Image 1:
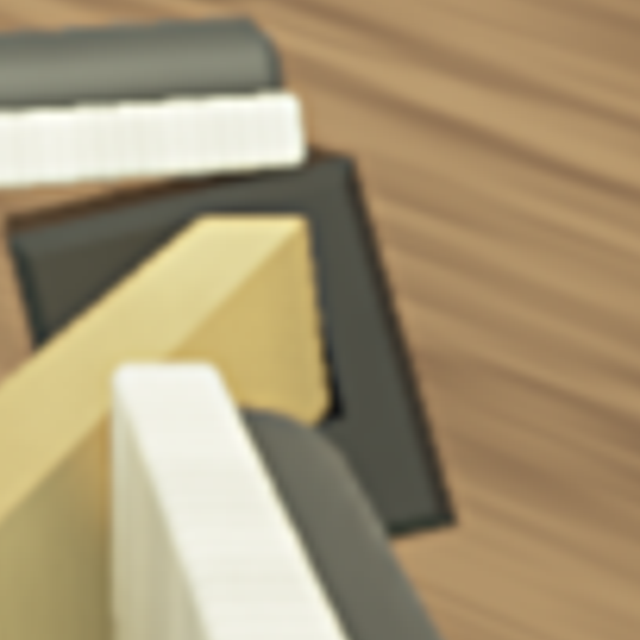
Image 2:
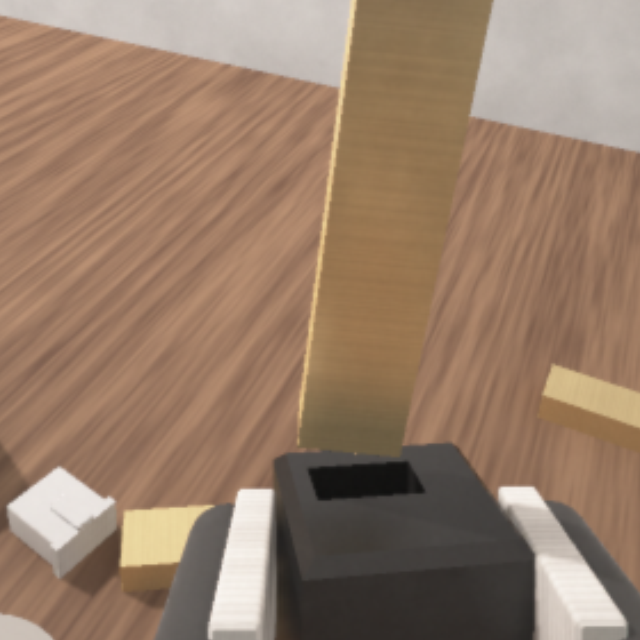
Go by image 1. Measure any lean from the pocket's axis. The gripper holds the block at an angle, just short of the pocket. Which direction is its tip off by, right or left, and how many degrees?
Right, 18 degrees

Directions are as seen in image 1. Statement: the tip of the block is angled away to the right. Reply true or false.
true

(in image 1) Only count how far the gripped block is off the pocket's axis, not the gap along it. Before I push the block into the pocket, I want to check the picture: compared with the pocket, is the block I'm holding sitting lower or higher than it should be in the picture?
higher

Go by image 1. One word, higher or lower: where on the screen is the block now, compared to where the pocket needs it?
higher

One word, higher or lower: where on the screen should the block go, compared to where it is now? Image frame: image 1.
lower

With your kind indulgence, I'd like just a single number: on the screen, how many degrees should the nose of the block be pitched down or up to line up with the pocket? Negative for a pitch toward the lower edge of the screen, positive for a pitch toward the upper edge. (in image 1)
-7°

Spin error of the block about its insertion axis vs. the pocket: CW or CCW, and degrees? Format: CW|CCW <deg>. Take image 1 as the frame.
CW 9

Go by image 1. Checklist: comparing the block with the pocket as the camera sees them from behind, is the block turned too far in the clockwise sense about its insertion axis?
Yes
